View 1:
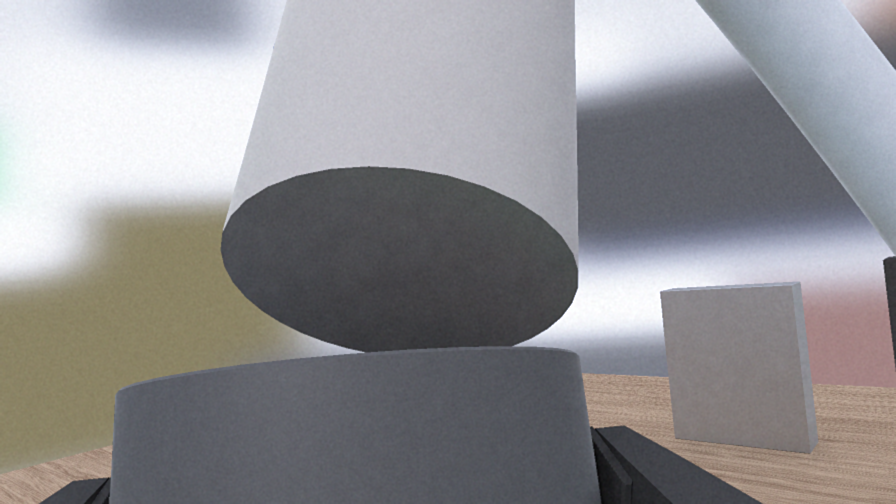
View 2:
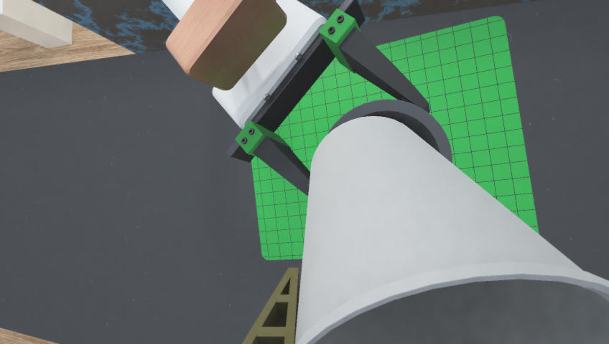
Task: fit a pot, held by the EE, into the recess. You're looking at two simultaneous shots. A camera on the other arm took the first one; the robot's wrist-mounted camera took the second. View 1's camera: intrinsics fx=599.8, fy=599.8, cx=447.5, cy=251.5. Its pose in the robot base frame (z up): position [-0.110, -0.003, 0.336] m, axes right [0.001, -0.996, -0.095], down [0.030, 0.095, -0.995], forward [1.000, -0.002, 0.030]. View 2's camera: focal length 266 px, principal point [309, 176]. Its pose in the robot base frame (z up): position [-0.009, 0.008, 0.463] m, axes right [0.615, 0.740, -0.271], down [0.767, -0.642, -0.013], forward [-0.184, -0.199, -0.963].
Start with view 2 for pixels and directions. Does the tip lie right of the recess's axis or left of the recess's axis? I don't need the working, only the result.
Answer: Left

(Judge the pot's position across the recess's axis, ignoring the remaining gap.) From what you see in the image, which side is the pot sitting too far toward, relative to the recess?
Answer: The left

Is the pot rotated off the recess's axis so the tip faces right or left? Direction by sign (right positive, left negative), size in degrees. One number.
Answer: -6

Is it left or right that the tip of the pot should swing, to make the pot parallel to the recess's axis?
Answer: Right

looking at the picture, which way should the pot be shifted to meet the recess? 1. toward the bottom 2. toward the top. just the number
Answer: 2

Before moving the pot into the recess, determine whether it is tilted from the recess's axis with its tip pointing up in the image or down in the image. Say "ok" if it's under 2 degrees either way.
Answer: Up
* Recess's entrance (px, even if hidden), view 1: [361, 377]
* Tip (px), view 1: [400, 285]
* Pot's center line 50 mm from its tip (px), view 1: [427, 72]
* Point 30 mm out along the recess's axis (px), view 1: [351, 199]
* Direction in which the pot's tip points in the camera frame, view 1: [-0.06, 0.82, -0.56]
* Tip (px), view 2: [366, 171]
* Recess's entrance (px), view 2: [383, 166]
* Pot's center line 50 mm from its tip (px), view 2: [397, 246]
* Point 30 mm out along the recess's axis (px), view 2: [395, 176]
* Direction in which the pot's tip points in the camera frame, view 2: [0.00, -0.49, 0.87]
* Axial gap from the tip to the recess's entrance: 12.9 mm
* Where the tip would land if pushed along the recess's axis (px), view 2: [364, 167]
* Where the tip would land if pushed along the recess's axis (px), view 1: [406, 370]

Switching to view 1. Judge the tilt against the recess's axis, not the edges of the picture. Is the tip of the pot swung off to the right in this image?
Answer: No.

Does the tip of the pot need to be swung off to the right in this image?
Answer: Yes.
